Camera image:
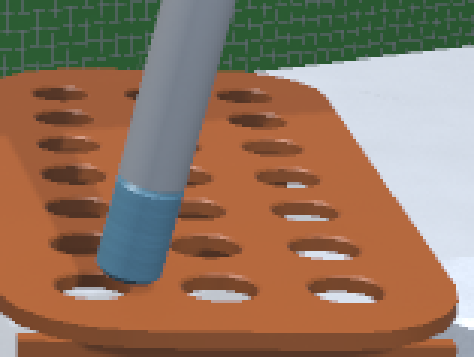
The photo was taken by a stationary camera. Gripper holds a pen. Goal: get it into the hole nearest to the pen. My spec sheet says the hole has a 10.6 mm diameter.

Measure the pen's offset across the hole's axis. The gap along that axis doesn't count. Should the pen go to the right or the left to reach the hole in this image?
The left
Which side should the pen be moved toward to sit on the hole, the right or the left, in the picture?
left
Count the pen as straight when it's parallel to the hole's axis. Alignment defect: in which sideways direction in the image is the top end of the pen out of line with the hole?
Right
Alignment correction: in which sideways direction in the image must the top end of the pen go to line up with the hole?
Left
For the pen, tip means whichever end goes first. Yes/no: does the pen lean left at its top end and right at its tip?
no
